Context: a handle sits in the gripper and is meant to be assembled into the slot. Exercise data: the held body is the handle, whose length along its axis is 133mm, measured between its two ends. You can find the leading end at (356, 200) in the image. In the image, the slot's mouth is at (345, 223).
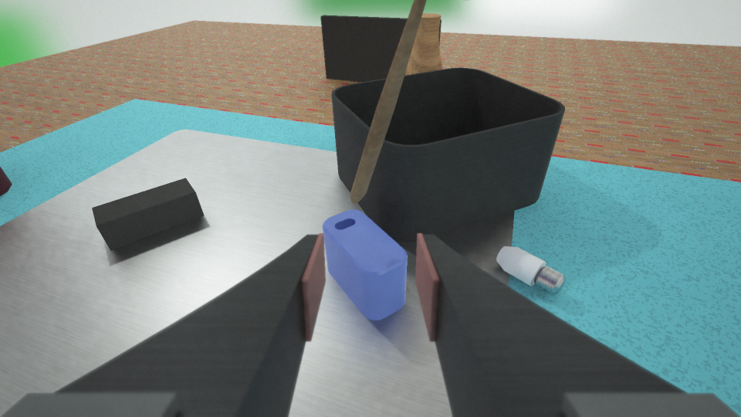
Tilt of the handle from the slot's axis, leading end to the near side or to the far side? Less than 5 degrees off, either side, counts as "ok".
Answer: Far side
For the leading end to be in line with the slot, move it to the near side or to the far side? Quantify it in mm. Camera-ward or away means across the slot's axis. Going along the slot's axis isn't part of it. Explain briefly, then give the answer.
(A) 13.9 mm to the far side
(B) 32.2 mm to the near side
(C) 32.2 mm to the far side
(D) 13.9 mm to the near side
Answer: Leading end at (356, 200), slot at (345, 223)
Gap along the axis ≈ 26.3 mm
Pushed straight in, it lands at (358, 238)
Its miss has a component of 15.3 px to the near side
Scale that way ≈ 1.1 px/mm
Offset = 15.3 / 1.1 = 13.9 mm
=> A
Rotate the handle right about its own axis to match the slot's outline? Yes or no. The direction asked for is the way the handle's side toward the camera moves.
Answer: No
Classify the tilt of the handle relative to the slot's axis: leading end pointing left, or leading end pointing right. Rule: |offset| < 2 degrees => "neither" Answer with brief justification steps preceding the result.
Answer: Leading end at (356, 200)
50 mm back along its center line: (383, 115)
If it were straight, that would be at (350, 107)
The difference has a component of 31.3 px right
At about 2.27 px/mm, that's 31.3 / 2.27 = 13.8 mm
Its top leans asin(13.8 / 50) = 16° that way, so its leading end points left
=> Left
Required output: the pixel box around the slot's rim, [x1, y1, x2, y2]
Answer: [334, 218, 355, 229]
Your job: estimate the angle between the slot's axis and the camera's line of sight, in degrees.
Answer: 52
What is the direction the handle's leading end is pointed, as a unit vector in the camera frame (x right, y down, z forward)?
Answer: [-0.26, 0.72, 0.64]
